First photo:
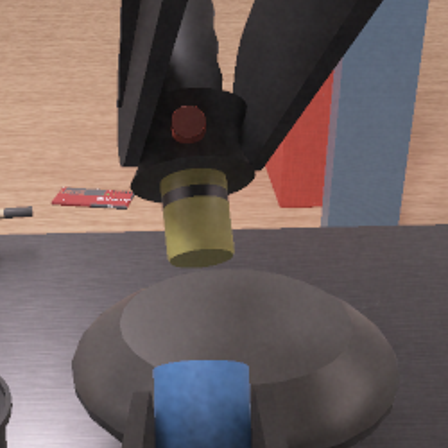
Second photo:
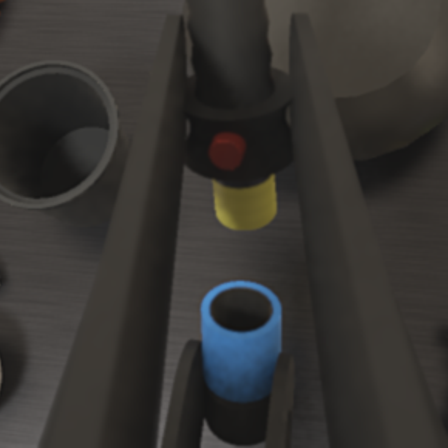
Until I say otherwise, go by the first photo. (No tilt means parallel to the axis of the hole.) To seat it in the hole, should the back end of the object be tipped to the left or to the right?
right

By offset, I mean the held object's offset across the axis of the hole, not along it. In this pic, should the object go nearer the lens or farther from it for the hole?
Nearer

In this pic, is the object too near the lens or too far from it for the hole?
Too far

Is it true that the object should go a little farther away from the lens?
No
